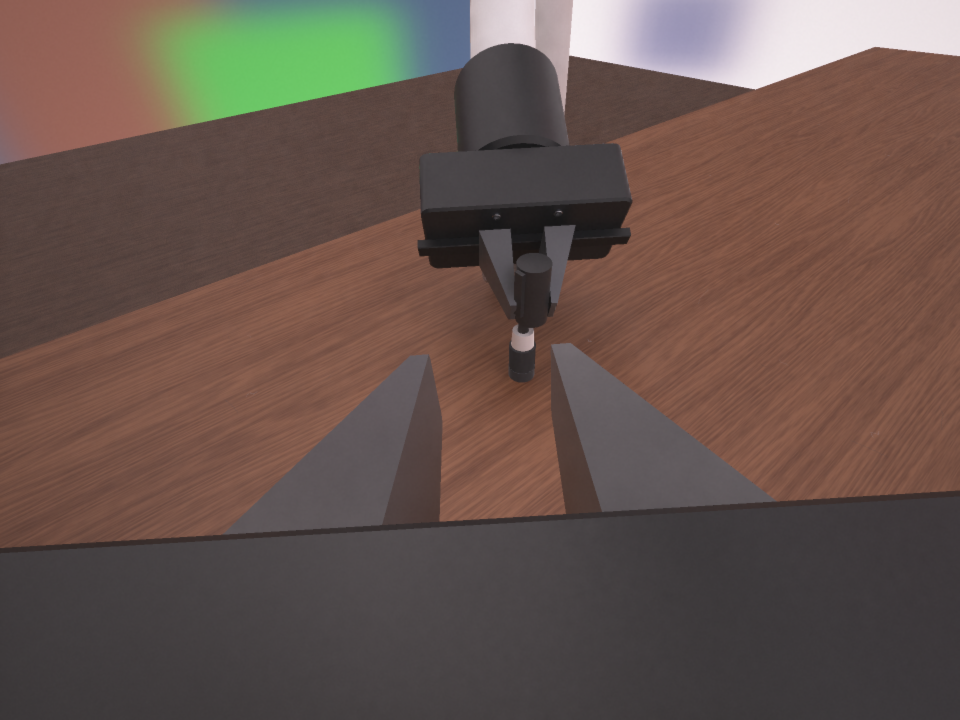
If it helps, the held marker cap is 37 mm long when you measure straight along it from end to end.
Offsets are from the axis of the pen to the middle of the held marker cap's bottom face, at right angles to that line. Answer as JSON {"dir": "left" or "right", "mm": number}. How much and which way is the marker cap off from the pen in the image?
{"dir": "right", "mm": 4}

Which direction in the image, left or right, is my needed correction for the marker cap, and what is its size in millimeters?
Left, 4 mm

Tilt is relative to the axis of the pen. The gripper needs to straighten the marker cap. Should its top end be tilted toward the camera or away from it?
away

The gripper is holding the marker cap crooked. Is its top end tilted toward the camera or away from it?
toward
